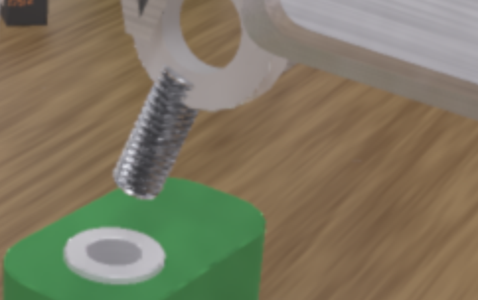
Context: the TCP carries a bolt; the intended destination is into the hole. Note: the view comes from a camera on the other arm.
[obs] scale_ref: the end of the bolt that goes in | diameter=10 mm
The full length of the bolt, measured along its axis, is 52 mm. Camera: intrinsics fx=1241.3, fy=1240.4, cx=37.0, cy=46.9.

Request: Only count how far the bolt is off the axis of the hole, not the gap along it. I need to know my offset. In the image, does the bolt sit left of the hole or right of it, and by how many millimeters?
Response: Right of it, 3.4 mm
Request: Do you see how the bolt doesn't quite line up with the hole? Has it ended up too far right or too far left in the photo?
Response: It's ended up too far right.
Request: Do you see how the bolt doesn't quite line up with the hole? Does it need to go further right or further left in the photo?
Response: It needs to go further left.
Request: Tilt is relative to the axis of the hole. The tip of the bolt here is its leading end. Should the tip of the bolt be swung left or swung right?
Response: It should be swung right.
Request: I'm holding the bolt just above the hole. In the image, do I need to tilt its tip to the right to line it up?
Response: Yes
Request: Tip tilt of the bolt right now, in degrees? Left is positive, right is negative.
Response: +18°
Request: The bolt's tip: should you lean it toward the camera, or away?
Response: toward
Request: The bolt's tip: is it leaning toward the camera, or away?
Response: away
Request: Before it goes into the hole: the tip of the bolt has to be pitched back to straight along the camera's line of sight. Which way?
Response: Toward the lens
